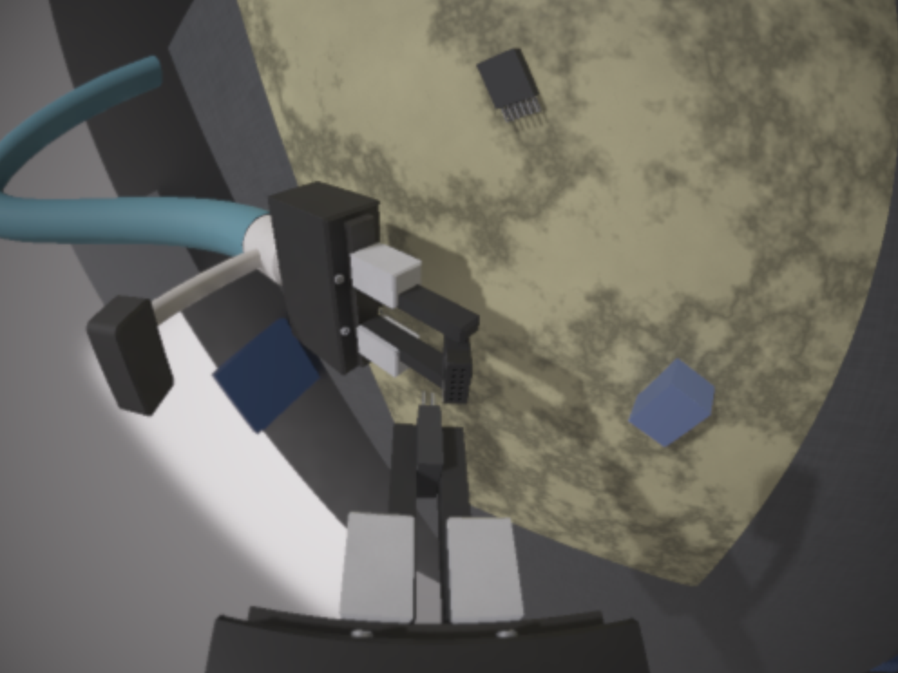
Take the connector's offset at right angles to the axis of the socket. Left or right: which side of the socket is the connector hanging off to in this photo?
left
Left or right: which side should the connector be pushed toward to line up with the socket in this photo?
right
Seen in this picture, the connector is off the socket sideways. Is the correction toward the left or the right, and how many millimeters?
Toward the right, 12.9 mm
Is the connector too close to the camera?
Yes.
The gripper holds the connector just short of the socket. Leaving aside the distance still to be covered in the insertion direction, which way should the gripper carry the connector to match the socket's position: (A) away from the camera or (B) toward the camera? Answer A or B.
A
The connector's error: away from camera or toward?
Toward the camera.
